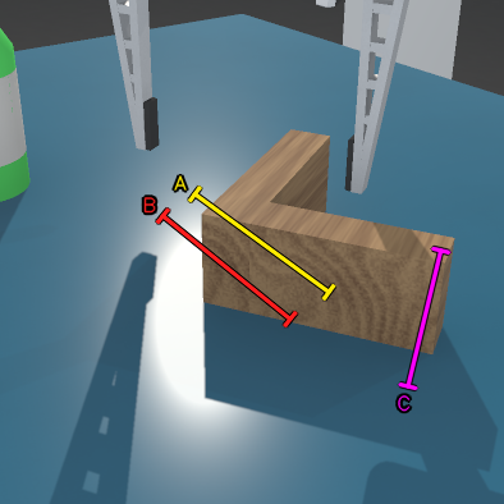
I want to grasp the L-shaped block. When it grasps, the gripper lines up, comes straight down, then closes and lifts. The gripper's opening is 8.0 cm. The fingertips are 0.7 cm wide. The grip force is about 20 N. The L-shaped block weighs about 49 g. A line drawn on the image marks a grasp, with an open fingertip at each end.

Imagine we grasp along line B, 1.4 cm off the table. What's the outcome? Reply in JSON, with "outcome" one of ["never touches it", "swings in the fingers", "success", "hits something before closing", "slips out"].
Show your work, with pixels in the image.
Open fingertips: [162, 215] and [290, 319]
Way in: clear.
The fingers overlap it by 1.9 cm from their tips.
They meet a corner or a slope.
That's too steep for friction to hold.
Answer: {"outcome": "slips out"}
